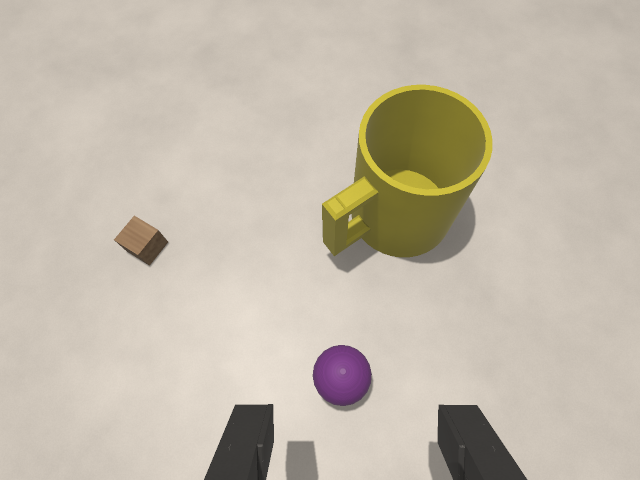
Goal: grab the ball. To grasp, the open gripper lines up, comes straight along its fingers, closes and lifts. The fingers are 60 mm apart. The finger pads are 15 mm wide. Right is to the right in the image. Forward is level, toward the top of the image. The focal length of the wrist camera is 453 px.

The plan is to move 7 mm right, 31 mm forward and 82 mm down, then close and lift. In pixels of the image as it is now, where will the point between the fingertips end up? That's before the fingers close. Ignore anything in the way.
[358, 365]

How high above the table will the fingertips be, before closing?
21 mm

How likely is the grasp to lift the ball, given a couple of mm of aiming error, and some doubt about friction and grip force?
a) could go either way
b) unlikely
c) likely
c
